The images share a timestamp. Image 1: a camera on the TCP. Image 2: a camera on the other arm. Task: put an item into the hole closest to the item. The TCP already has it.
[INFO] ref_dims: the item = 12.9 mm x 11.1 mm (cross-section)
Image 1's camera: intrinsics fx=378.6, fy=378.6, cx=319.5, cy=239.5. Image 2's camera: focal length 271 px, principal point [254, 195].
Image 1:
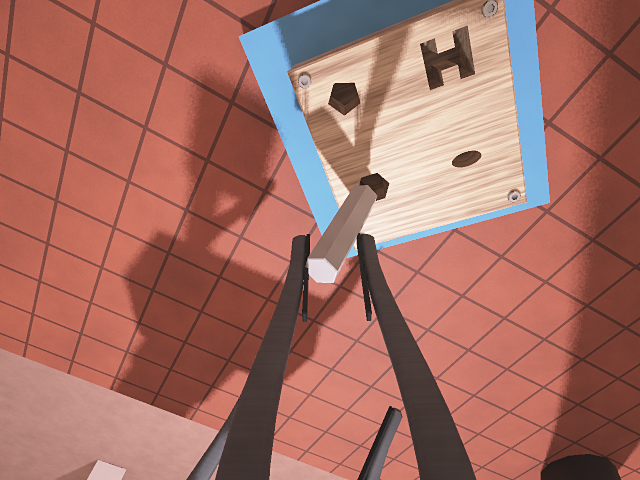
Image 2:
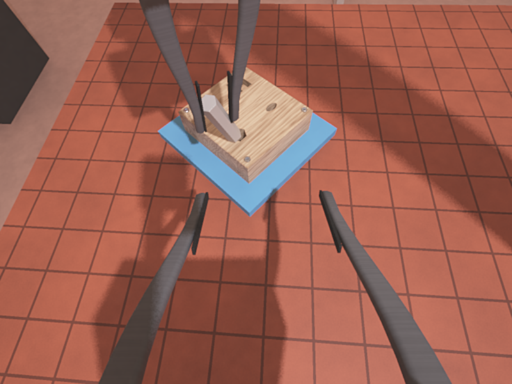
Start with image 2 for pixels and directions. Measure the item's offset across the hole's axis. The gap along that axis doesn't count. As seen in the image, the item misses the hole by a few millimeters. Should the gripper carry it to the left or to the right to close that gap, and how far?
To the right, 3.3 mm
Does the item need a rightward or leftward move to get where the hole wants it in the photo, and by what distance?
Rightward, 3.3 mm
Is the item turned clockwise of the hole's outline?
Yes.
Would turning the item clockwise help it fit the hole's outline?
No.
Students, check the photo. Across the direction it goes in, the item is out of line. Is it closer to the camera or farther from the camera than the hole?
Closer
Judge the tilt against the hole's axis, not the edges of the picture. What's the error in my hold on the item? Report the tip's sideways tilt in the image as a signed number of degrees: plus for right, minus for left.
15.1°
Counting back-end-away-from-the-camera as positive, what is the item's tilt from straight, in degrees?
-13.0 degrees
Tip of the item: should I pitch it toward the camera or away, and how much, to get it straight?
Toward, 13.0°
